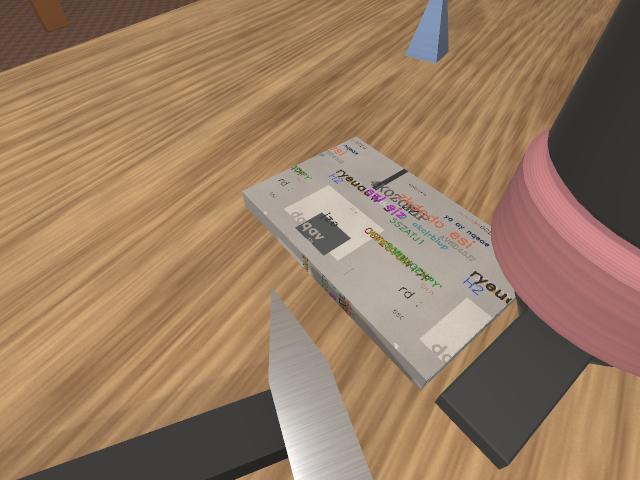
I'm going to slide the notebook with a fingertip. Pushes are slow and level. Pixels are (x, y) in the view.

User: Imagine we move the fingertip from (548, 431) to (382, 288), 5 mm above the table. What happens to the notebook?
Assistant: It slides, and turns clockwise by about 10° (seen from above).
